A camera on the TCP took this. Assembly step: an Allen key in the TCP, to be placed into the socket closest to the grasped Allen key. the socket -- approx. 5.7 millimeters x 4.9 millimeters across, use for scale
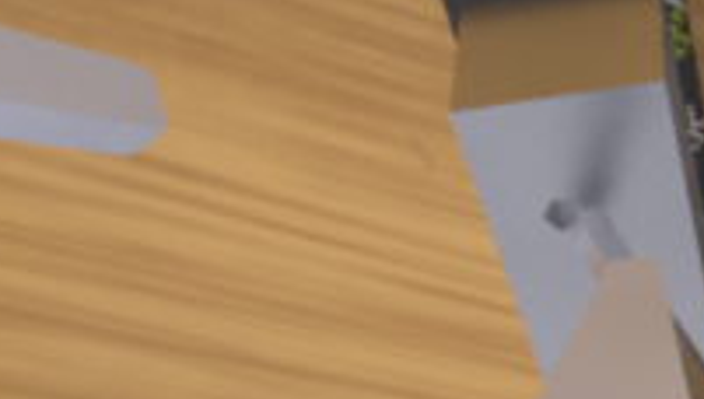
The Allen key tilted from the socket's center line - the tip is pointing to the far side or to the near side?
Far side

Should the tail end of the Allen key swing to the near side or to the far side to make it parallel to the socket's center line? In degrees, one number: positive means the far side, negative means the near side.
+23

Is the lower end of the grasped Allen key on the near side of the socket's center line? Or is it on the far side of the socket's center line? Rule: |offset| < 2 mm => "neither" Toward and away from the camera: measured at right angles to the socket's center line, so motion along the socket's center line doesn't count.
neither
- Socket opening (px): [566, 214]
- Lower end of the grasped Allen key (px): [589, 225]
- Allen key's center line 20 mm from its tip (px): [631, 292]
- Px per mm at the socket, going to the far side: 6.2
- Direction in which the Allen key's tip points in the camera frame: [-0.25, -0.38, 0.89]
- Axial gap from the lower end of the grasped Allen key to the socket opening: 2 mm
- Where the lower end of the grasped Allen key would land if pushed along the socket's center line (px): [589, 211]
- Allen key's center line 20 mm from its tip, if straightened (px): [588, 355]
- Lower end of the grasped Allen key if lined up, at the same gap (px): [566, 228]
